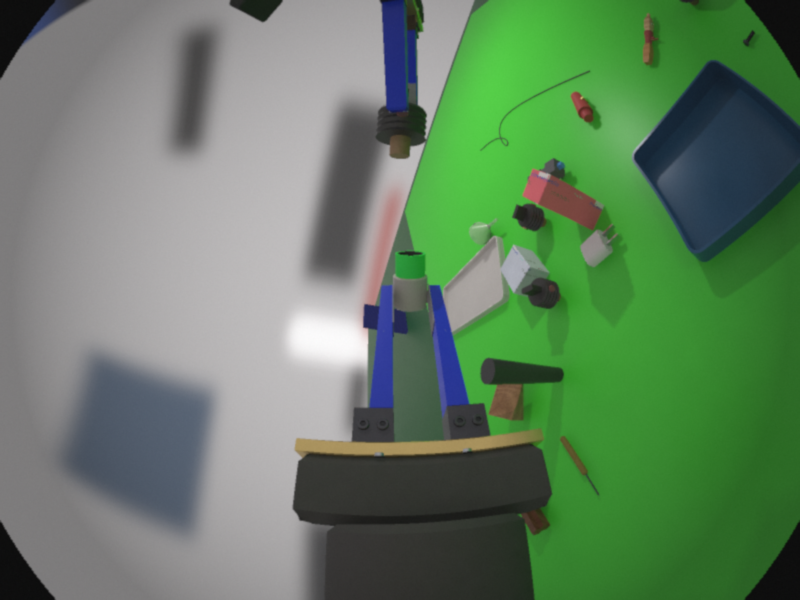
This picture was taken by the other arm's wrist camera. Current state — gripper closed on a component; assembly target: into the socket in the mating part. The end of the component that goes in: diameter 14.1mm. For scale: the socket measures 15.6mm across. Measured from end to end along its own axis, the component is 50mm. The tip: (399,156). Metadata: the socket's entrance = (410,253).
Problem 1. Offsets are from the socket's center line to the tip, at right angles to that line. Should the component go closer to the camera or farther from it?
Closer
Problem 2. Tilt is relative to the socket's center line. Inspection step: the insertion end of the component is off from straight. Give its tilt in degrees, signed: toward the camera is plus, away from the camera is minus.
9°
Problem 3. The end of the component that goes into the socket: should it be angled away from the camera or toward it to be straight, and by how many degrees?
Away from the camera, 9°
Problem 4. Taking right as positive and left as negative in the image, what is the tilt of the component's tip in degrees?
-4°
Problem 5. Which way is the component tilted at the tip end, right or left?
Left
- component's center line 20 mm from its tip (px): (401,130)
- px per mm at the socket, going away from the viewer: 0.3
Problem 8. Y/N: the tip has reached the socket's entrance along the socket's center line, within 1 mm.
no
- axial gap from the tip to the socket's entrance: 65 mm
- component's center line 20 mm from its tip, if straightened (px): (399,128)
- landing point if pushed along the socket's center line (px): (399,248)
